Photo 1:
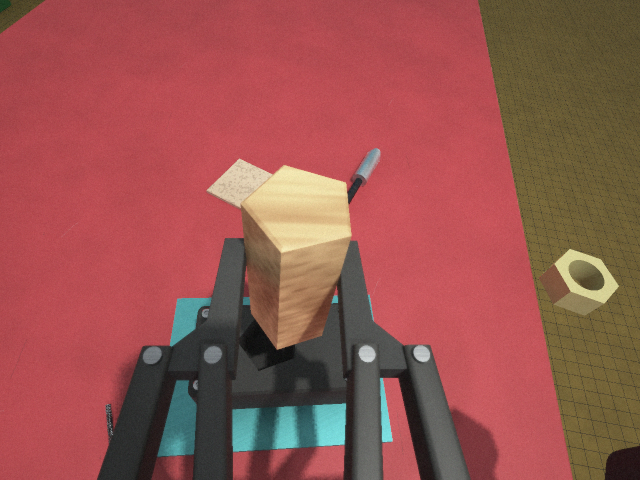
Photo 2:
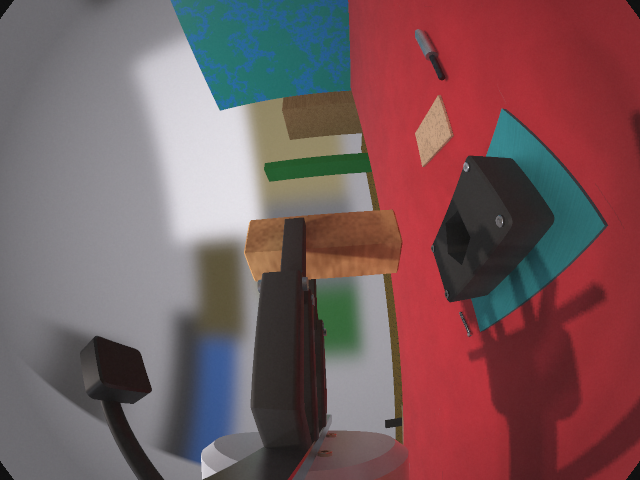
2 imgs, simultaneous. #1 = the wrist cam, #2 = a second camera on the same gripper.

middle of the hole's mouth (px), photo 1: [269, 340]
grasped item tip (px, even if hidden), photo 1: [289, 314]
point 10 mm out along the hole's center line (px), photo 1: [269, 333]
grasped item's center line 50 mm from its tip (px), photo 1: [296, 251]
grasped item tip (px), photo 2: [394, 240]
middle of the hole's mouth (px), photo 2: [456, 238]
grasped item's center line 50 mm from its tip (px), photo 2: [298, 247]
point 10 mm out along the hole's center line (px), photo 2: [442, 239]
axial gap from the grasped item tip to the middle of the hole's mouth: 43 mm
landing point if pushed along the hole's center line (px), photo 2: [464, 234]
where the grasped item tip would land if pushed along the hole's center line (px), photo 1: [287, 348]

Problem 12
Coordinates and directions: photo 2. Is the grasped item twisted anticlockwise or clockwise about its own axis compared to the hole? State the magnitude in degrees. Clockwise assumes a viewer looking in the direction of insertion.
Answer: clockwise, 2°

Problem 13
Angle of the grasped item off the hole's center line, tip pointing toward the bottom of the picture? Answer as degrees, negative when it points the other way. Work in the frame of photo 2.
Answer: 1

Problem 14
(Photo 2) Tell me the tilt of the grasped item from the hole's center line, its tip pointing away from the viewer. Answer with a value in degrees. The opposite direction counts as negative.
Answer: 1

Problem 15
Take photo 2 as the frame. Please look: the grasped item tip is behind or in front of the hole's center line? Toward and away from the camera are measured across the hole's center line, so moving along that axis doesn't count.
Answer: in front

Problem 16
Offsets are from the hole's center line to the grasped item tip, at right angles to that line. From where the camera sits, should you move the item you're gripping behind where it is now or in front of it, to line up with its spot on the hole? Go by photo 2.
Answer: Behind
